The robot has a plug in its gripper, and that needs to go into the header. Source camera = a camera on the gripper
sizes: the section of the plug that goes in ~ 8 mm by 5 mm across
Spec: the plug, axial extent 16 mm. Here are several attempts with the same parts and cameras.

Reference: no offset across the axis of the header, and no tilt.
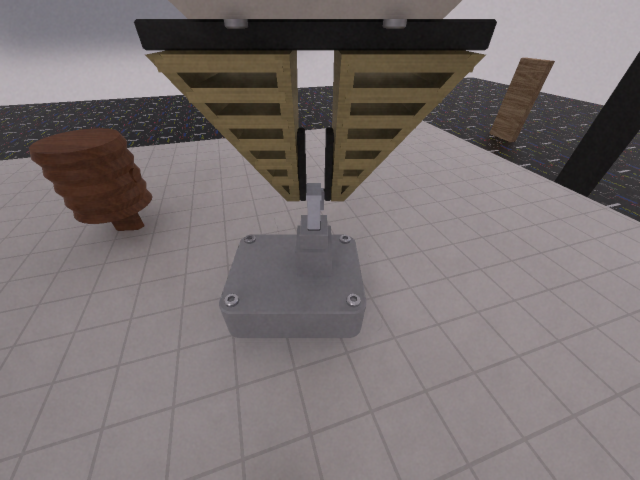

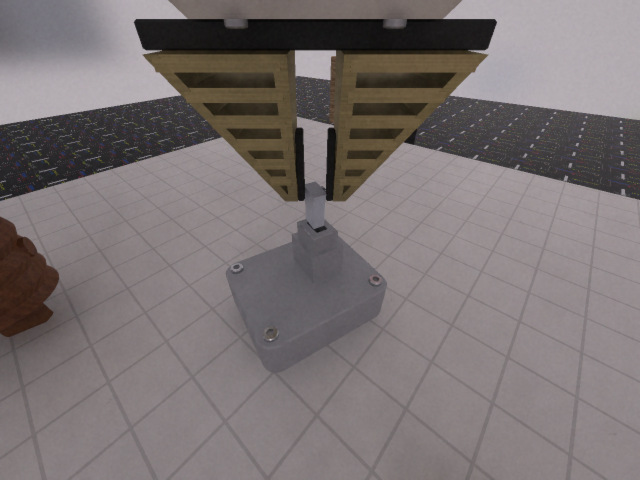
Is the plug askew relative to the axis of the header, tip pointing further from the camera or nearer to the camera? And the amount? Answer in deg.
5.5° further

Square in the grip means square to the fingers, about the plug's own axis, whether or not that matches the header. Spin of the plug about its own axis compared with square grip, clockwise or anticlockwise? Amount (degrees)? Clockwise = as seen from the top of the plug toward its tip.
26.8° anticlockwise
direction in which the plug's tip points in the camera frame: [-0.01, 0.70, 0.71]

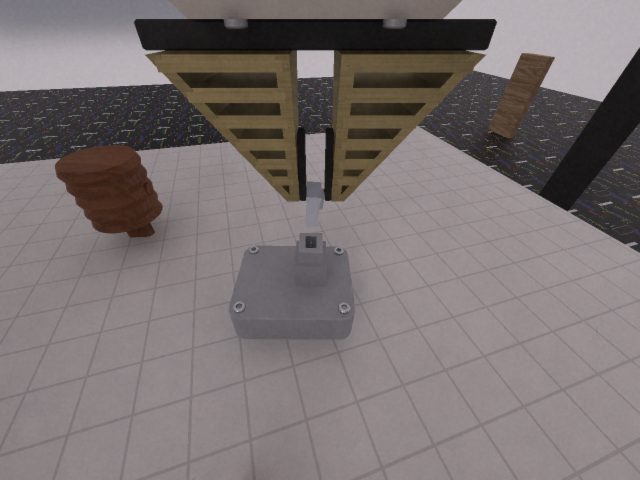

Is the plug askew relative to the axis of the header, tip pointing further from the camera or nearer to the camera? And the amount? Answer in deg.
6.4° further

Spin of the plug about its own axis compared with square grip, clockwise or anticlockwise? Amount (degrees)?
0.3° clockwise
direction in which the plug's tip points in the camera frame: [-0.07, 0.66, 0.75]

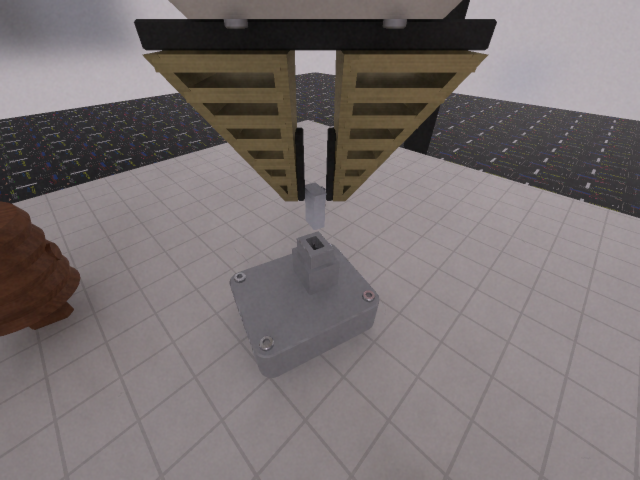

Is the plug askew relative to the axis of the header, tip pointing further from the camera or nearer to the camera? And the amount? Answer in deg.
0.2° nearer

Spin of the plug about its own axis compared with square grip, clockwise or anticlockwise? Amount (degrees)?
27.7° anticlockwise
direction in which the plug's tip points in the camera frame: [0.00, 0.76, 0.65]

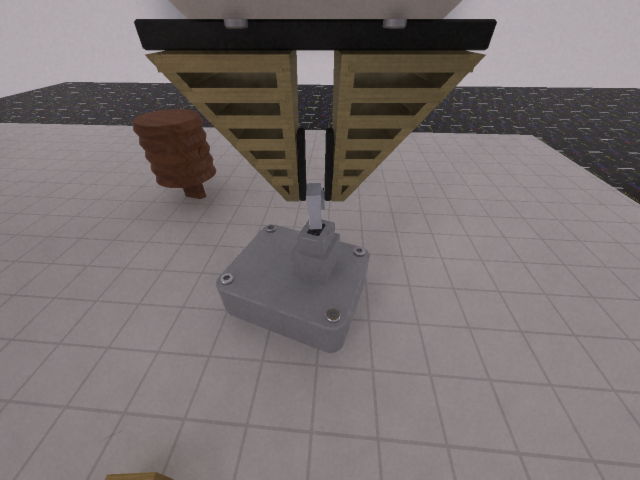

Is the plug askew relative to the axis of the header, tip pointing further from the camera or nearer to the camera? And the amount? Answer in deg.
0.3° nearer

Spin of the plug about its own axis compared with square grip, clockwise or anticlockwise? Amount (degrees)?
0.0°
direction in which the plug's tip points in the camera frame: [0.05, 0.75, 0.66]

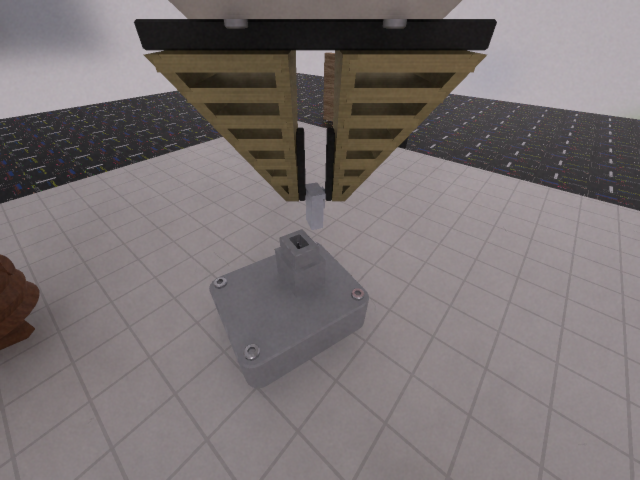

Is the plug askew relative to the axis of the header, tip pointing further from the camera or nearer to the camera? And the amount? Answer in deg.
0.0°

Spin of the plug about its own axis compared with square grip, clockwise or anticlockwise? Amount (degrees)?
18.4° anticlockwise
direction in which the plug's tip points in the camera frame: [0.00, 0.76, 0.65]
